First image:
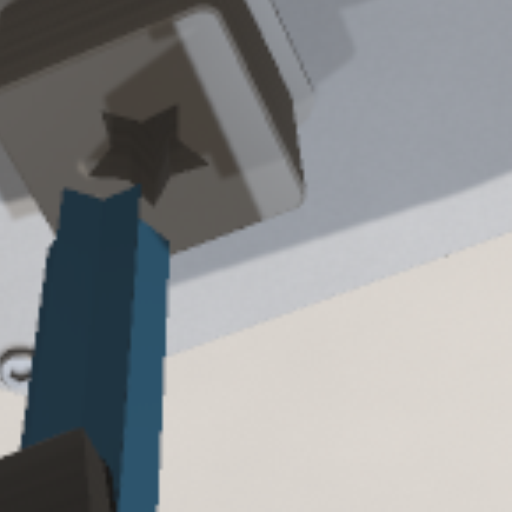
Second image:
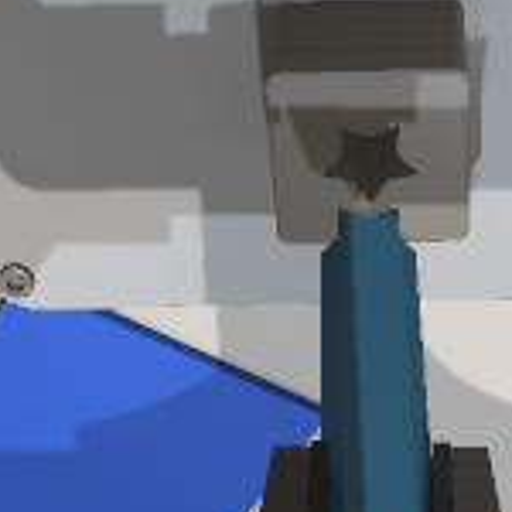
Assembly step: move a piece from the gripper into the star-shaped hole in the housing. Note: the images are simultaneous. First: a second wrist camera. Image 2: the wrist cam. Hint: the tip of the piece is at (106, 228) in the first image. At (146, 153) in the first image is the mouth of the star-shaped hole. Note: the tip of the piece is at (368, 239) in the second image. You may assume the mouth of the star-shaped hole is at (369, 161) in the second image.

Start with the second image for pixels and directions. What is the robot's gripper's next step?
Swing the piece's tail end 2 degrees left and 3 degrees towards the camera, pivoting on its tip. Twist it 2 degrees counterclockwise, as seen from its tail end. Shift the piece 3 mm towards the camera. Then guide it straight in.

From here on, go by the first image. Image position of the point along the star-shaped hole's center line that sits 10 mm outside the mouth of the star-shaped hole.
(145, 217)

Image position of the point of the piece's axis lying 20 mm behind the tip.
(90, 399)

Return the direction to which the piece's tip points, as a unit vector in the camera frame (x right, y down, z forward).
[0.07, -0.63, 0.77]

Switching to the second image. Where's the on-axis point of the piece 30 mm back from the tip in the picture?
(376, 451)

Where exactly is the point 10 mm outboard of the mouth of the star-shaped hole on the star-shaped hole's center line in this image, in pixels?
(368, 215)

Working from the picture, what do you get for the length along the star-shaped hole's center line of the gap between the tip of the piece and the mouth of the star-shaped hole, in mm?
10 mm

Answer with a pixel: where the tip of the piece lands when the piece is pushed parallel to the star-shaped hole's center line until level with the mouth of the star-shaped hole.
(369, 188)

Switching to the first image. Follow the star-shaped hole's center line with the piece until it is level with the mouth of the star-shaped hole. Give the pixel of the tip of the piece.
(109, 166)
